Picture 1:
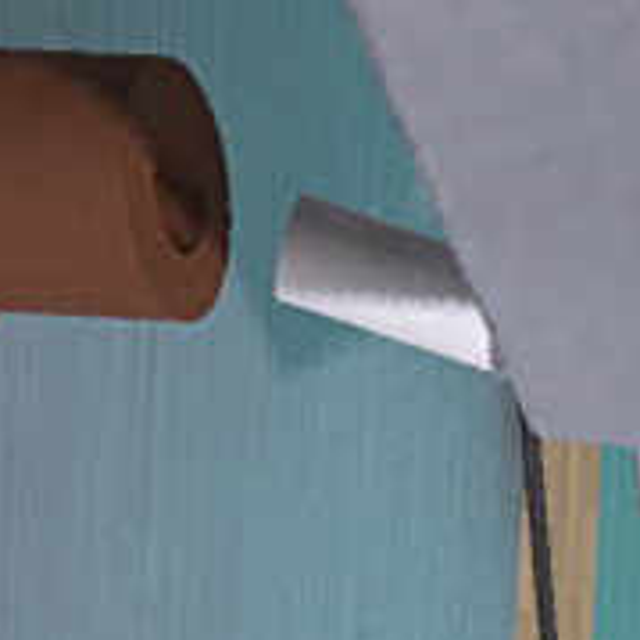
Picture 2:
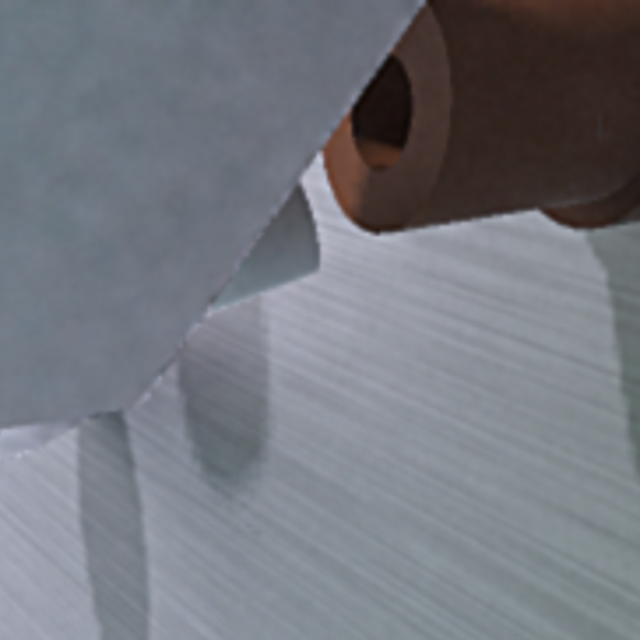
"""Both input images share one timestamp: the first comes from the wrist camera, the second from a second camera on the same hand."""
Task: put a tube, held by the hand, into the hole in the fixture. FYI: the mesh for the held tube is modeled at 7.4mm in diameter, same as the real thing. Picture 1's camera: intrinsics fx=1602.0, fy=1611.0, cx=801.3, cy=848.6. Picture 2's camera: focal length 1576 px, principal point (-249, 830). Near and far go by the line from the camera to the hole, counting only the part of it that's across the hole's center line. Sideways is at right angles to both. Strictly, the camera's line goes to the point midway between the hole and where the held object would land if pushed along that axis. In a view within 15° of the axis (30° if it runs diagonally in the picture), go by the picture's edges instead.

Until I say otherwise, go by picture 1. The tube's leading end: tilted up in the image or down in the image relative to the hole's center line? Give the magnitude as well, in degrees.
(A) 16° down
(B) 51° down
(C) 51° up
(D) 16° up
D
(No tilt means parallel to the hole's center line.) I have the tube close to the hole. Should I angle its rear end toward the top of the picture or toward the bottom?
Top
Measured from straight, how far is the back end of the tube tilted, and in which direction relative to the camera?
12°, away from the camera
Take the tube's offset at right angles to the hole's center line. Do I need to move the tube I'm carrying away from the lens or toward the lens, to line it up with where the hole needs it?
I need to move it toward the lens.
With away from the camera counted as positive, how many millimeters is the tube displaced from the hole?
6.3 mm
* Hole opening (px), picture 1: (181, 192)
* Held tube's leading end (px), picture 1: (290, 245)
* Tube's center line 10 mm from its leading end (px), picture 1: (432, 295)
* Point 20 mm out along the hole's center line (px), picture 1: (480, 208)
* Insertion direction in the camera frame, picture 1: [-1.00, -0.07, 0.05]
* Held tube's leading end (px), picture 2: (302, 223)
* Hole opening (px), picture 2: (380, 112)
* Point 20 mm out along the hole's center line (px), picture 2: (111, 152)
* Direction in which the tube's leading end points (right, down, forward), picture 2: [0.93, -0.31, -0.19]
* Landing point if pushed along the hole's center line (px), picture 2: (363, 213)
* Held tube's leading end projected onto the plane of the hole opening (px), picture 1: (223, 242)
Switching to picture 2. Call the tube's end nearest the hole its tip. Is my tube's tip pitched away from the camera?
No.
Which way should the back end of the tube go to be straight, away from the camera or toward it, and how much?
Toward the camera, 16 degrees.
